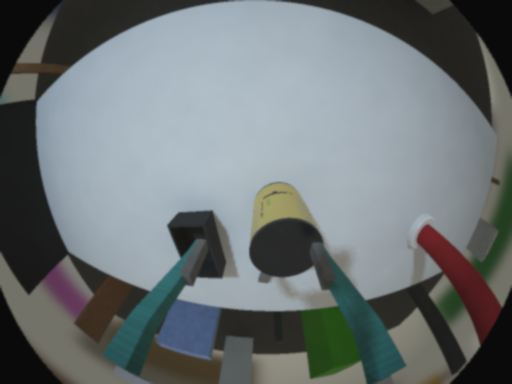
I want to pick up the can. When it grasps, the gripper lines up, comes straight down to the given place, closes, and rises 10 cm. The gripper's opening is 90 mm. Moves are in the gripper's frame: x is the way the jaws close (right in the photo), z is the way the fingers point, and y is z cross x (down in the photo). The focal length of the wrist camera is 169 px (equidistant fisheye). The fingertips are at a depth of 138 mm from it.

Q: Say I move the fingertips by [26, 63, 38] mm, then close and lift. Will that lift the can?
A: No.

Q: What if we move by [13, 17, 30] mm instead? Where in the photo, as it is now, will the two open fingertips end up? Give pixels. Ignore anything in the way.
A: [228, 241] and [312, 242]

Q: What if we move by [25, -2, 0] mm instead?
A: [235, 245] and [336, 245]

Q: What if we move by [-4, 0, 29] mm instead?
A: [211, 227] and [300, 230]

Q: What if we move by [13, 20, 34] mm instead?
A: [229, 241] and [311, 242]
